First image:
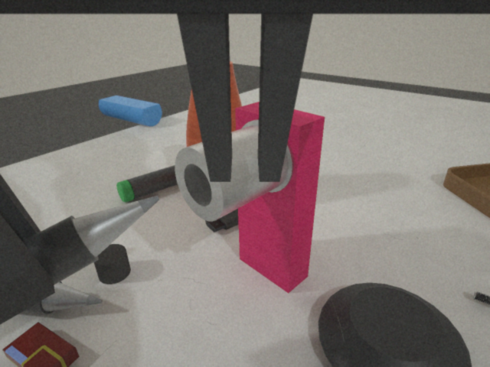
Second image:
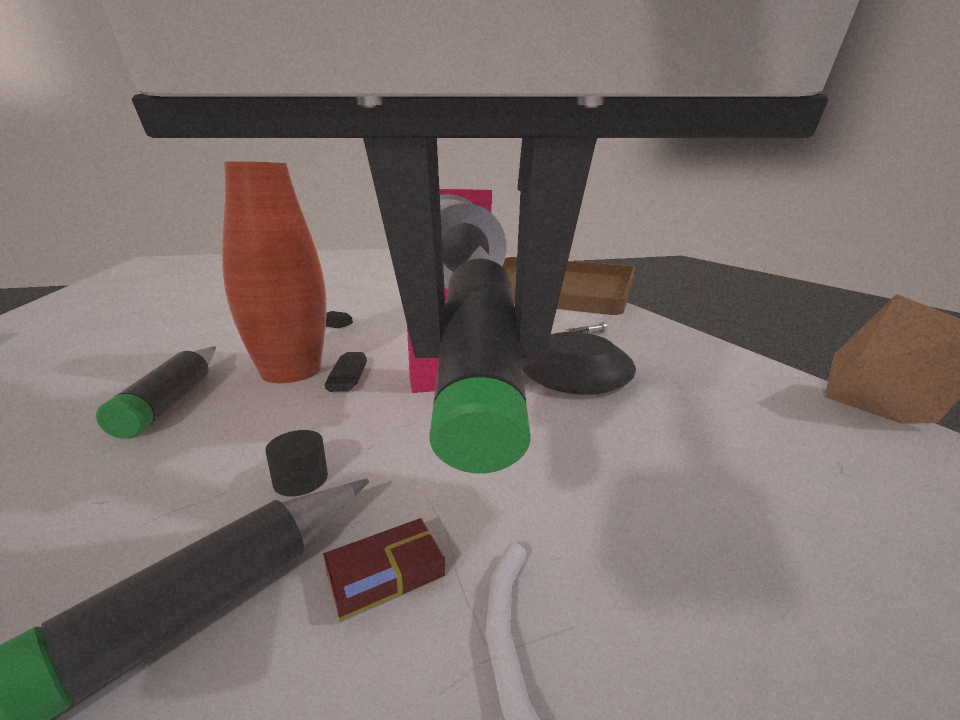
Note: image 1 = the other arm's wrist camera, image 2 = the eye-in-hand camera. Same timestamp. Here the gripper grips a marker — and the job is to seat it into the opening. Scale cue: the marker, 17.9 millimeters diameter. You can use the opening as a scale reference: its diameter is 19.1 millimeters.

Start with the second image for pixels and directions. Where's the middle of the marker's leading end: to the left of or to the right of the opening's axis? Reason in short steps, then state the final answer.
Leading end at (479, 248), opening at (464, 249)
Gap along the axis ≈ 19.2 mm
Pushed straight in, it lands at (469, 241)
Its miss has a component of 4.4 px right
Scale that way ≈ 2.6 px/mm
Offset = 4.4 / 2.6 = 1.7 mm
Final answer: Right
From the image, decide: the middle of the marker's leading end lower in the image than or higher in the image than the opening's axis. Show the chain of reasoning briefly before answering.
Leading end at (479, 248), opening at (464, 249)
Gap along the axis ≈ 19.2 mm
Pushed straight in, it lands at (469, 241)
Its miss has a component of 7.8 px toward the top of the picture
Scale that way ≈ 2.71 px/mm
Offset = 7.8 / 2.71 = 2.9 mm
Final answer: Higher
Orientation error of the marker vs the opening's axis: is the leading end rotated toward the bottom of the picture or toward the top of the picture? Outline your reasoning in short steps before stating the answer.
Leading end at (479, 248)
50 mm back along its center line: (479, 329)
If it were straight, that would be at (526, 279)
The difference has a component of 50.8 px toward the bottom of the picture
At about 4.08 px/mm, that's 50.8 / 4.08 = 12.5 mm
Its back end leans asin(12.5 / 50) = 14° that way, so its leading end points toward the top of the picture
Final answer: Up
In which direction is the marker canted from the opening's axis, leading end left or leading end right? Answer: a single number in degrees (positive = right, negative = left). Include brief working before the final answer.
Leading end at (479, 248)
50 mm back along its center line: (479, 329)
If it were straight, that would be at (526, 279)
The difference has a component of 42.4 px left
At about 4.06 px/mm, that's 42.4 / 4.06 = 10.4 mm
Its back end leans asin(10.4 / 50) = 12° that way, so its leading end points right
Final answer: 12
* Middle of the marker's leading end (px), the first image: (158, 197)
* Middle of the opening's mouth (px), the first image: (197, 185)
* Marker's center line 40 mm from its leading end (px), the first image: (51, 256)
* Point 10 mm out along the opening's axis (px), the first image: (177, 194)
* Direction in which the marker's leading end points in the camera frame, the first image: [0.82, -0.48, 0.32]
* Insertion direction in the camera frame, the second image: [-0.22, -0.38, 0.90]
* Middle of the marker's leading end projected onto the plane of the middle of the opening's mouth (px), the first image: (199, 180)
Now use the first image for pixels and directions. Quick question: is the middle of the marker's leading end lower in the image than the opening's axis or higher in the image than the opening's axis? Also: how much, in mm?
Higher, 1.5 mm
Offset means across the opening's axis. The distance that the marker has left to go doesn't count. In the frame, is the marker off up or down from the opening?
up
